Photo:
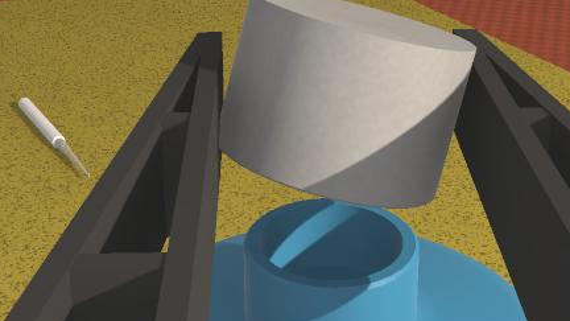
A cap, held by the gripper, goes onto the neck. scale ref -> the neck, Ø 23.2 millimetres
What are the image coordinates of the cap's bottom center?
(324, 165)
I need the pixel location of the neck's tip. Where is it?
(331, 239)
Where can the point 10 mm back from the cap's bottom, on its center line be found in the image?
(344, 90)
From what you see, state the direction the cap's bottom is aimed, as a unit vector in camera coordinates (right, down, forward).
[-0.24, 0.96, 0.13]
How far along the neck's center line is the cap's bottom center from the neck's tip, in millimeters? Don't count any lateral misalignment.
11.4 mm
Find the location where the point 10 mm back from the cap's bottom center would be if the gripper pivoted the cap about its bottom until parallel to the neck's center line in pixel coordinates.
(325, 93)
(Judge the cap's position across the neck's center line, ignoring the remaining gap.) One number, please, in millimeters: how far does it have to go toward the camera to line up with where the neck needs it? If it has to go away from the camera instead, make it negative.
-0.8 mm
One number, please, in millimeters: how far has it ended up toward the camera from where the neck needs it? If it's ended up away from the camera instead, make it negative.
+0.8 mm
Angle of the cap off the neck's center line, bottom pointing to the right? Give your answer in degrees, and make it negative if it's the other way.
-14
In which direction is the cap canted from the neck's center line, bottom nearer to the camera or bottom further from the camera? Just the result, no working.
nearer
